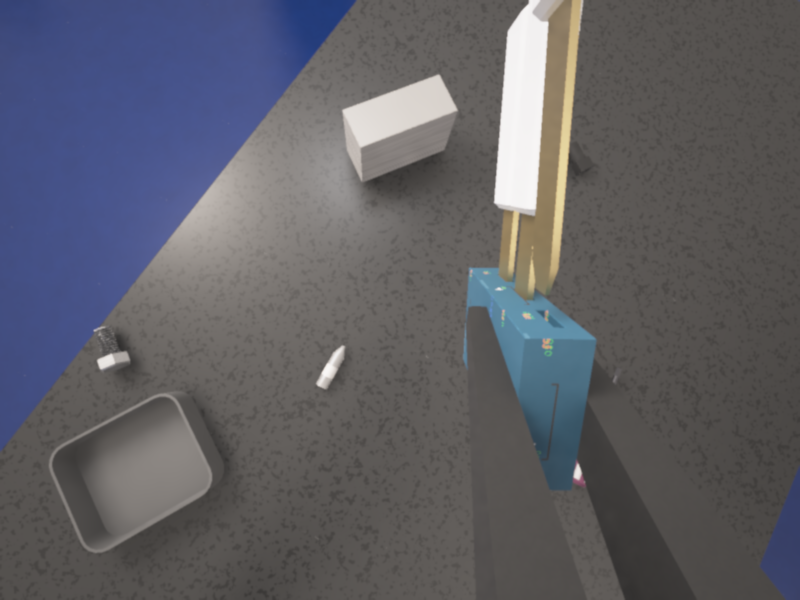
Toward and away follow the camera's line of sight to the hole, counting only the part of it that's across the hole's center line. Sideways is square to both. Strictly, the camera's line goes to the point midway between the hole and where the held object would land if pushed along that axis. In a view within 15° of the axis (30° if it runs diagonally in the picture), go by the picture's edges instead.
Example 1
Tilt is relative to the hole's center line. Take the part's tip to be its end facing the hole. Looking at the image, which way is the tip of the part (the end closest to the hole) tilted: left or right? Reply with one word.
right
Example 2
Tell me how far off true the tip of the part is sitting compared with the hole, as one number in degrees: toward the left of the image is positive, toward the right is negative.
-2°
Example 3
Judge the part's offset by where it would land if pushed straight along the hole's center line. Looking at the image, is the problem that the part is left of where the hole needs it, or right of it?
It's left of it.
